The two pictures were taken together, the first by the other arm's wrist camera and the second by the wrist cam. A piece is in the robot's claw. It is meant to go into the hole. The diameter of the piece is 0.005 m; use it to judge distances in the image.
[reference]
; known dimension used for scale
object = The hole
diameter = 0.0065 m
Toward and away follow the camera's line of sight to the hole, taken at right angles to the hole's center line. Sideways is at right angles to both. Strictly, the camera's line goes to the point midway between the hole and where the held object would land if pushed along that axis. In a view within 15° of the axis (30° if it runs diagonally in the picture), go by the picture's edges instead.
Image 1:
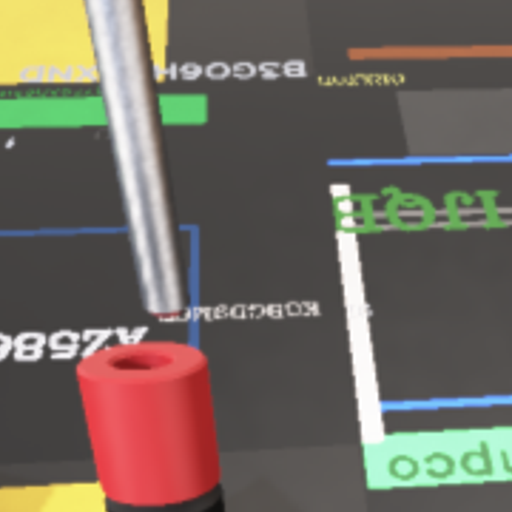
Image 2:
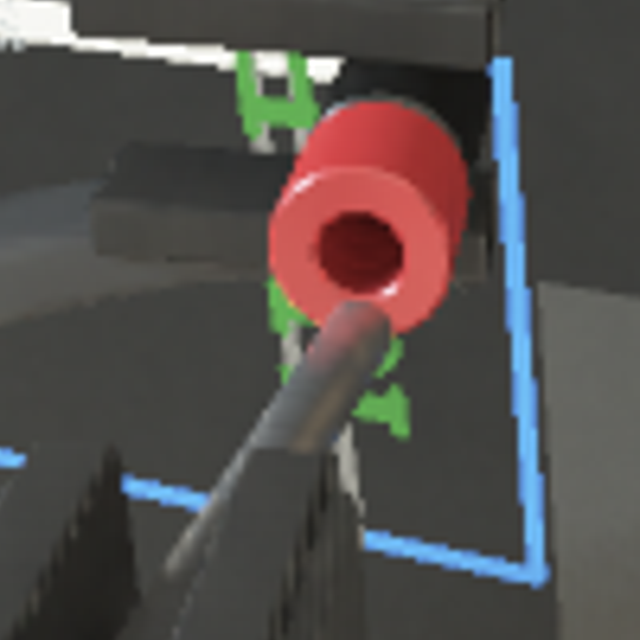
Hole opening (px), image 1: (142, 359)
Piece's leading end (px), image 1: (168, 312)
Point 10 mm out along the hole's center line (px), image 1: (126, 262)
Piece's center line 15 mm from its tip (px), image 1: (141, 156)
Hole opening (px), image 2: (360, 256)
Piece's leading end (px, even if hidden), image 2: (364, 326)
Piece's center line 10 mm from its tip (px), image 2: (327, 385)
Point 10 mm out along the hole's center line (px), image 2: (341, 313)
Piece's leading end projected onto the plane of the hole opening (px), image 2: (372, 299)
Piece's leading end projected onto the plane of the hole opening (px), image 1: (174, 357)
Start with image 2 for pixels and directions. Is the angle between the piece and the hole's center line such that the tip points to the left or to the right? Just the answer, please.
Right
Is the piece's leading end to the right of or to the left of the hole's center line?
Right
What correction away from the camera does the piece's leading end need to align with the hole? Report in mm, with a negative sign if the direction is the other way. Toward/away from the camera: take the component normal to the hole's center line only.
-3.0
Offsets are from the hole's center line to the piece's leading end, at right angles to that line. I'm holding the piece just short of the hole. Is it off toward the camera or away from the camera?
It's off away from the camera.
